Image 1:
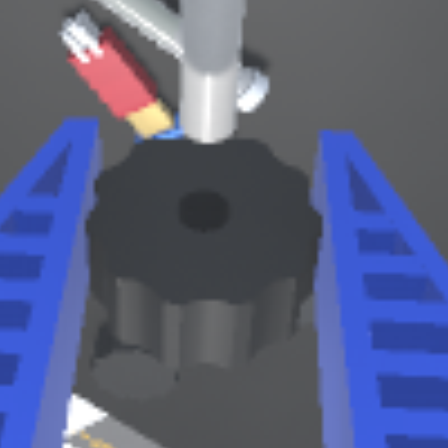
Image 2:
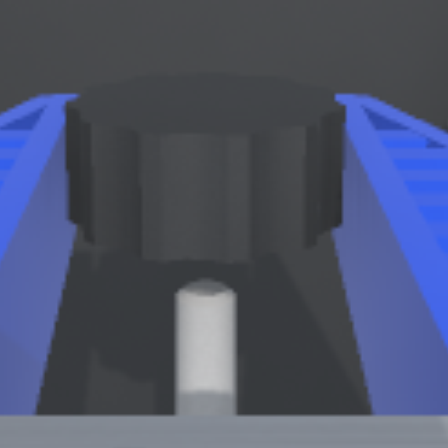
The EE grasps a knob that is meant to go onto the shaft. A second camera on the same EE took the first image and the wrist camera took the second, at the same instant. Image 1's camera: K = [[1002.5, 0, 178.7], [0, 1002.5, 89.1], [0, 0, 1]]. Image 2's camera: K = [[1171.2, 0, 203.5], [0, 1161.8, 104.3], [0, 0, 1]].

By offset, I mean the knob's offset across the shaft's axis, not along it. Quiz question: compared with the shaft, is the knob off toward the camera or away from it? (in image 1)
Toward it
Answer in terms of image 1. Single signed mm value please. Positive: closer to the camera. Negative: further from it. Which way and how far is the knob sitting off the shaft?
4.3
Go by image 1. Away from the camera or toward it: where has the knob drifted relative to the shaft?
Toward it
